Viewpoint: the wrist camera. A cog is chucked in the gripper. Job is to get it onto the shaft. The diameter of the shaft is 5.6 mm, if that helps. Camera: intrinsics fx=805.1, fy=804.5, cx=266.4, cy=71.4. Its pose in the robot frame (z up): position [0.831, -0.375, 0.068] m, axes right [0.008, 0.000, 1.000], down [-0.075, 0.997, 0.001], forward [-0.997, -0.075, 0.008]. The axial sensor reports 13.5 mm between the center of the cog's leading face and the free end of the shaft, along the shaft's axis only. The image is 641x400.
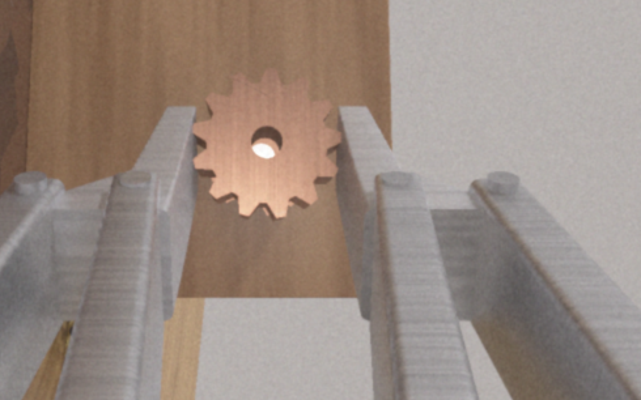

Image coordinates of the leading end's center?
(264, 152)
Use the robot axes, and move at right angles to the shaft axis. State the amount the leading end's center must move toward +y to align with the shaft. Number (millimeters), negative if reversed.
0
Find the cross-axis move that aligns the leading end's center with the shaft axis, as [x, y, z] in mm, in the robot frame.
[0.0, 0.3, -0.7]
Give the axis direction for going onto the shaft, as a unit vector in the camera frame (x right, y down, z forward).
[-0.01, 0.15, 0.99]
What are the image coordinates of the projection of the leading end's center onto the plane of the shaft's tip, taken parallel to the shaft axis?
(264, 155)
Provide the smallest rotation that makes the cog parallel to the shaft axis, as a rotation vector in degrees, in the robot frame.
[0, 1, 4]
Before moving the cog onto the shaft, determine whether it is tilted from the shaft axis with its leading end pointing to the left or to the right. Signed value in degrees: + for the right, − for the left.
-1.1
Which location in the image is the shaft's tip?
(261, 156)
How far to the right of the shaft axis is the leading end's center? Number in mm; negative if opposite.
1
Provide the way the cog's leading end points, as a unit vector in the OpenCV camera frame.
[-0.03, 0.22, 0.97]
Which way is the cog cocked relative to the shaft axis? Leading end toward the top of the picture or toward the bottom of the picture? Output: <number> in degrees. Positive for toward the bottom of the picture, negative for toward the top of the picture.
4.4
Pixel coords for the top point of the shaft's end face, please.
(261, 144)
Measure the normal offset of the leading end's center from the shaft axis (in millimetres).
1 mm
